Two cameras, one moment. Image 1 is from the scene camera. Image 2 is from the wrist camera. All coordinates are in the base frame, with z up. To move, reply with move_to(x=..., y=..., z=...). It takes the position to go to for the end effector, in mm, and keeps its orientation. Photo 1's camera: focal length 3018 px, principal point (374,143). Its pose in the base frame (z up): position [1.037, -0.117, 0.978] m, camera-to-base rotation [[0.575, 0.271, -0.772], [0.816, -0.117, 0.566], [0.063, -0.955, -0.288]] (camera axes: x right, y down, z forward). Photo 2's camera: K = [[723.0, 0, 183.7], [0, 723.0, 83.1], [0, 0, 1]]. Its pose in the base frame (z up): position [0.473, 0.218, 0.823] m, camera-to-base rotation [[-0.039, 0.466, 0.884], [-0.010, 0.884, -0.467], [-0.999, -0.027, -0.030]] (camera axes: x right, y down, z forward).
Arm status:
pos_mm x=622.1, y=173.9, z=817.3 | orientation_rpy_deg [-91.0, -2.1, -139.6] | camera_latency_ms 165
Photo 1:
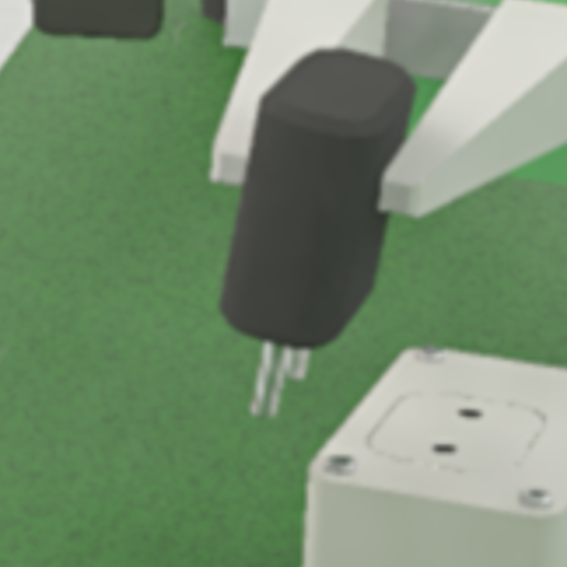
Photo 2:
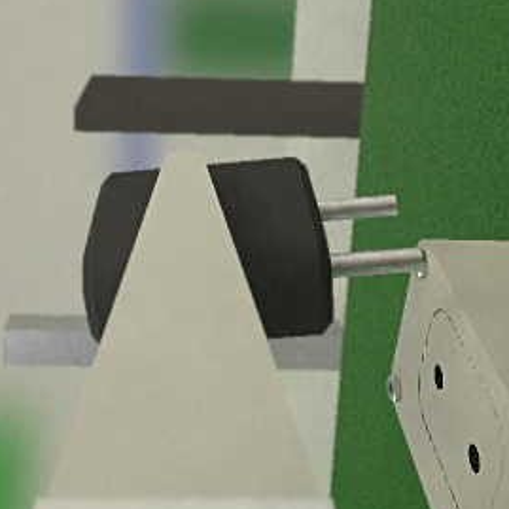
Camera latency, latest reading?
165 ms

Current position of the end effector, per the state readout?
x=622.1, y=173.9, z=817.3
